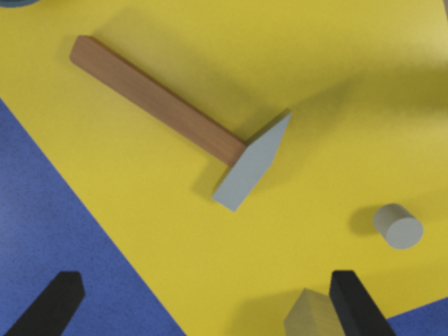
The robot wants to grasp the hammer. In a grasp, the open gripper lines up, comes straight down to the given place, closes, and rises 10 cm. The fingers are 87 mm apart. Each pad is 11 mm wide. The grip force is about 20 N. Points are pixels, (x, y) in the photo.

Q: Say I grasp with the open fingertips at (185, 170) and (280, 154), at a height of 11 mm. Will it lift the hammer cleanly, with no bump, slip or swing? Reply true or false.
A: true
